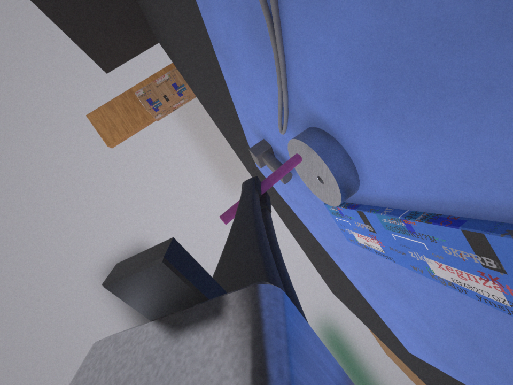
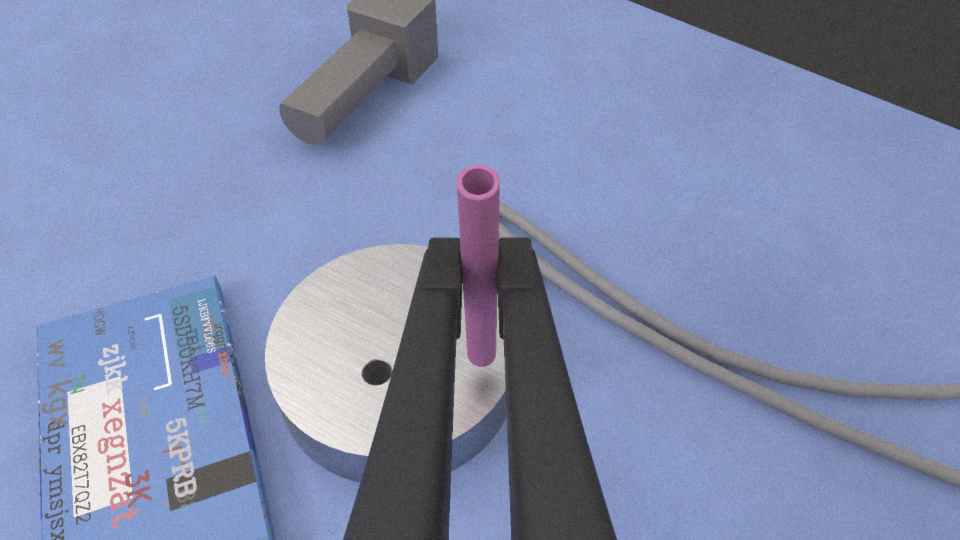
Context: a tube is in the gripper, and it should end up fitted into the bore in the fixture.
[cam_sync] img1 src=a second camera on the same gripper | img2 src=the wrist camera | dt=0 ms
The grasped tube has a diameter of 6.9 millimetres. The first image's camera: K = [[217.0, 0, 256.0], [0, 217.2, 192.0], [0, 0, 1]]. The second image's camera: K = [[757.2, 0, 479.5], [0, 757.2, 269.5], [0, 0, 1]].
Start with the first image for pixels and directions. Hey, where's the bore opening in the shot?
[320, 180]
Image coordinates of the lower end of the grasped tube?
[298, 157]
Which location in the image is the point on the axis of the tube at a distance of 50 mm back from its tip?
[245, 202]
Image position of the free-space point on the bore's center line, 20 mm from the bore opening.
[299, 195]
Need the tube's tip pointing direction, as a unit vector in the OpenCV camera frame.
[0.75, -0.62, 0.23]
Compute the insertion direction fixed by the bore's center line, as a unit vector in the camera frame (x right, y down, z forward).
[0.82, -0.57, 0.09]
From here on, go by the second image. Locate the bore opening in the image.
[376, 371]
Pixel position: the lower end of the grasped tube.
[481, 353]
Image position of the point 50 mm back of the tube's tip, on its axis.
[479, 243]
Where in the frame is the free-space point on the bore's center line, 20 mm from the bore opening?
[367, 325]
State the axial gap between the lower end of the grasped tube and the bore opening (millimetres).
7 mm
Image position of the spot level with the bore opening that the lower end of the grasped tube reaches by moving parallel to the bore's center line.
[481, 369]
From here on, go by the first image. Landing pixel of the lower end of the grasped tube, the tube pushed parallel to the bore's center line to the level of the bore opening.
[307, 151]
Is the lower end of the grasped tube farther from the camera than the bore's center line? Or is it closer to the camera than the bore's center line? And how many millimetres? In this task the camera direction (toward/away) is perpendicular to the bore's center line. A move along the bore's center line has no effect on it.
Closer, 12 mm
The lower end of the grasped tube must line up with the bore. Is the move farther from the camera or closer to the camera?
Farther
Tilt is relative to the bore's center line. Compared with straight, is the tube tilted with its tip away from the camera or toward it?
It's tilted with its tip away from the camera.
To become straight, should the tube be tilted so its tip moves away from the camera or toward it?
It should be tilted so its tip moves toward the camera.
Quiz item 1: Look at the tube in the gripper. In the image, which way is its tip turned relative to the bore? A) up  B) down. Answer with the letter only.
A
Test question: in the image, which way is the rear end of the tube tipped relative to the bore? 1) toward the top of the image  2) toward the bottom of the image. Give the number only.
2
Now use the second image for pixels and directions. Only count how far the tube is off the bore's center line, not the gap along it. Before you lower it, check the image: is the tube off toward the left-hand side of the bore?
No
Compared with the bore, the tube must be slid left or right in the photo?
Left
